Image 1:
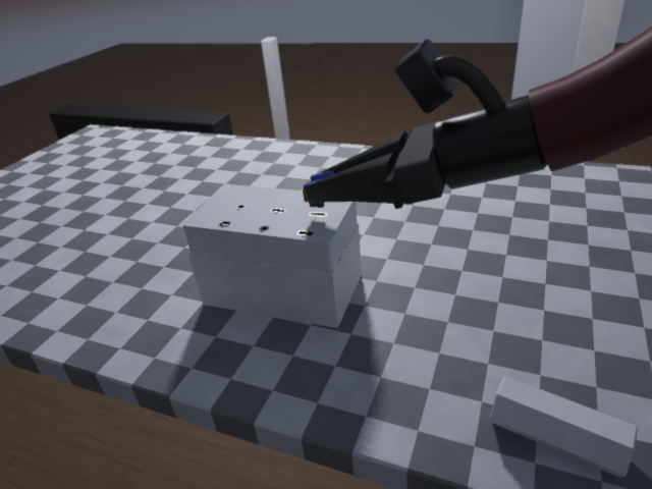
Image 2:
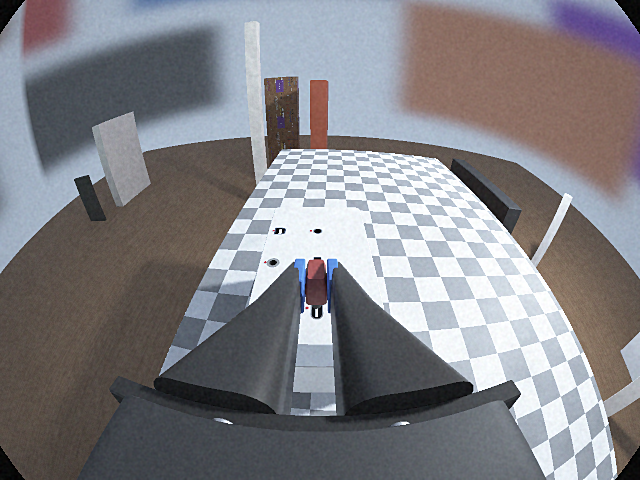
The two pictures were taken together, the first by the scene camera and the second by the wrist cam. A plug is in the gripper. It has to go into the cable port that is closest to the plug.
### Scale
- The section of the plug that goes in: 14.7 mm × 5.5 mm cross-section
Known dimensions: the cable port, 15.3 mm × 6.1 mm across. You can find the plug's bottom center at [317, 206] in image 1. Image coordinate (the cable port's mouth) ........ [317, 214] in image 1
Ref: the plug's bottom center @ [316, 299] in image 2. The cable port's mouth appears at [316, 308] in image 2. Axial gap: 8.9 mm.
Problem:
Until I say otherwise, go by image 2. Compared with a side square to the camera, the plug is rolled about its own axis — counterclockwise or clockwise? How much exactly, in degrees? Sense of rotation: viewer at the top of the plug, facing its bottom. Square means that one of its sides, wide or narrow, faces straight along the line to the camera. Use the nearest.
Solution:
clockwise, 1 deg
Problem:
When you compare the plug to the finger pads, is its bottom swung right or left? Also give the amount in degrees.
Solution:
0 deg
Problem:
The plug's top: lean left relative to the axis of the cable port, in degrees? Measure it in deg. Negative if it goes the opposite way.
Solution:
0
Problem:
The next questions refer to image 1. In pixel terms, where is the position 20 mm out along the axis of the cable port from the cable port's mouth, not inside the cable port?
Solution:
[315, 195]
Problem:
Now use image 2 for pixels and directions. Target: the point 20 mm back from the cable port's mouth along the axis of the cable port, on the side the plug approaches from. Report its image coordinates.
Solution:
[316, 286]
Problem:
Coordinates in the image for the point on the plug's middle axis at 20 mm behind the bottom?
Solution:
[316, 274]
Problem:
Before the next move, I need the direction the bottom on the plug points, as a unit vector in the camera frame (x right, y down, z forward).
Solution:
[0.00, 0.82, 0.58]
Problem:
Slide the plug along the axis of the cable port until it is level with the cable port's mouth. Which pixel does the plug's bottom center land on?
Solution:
[316, 308]
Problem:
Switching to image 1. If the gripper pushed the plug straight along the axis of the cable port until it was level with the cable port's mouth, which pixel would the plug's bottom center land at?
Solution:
[317, 214]
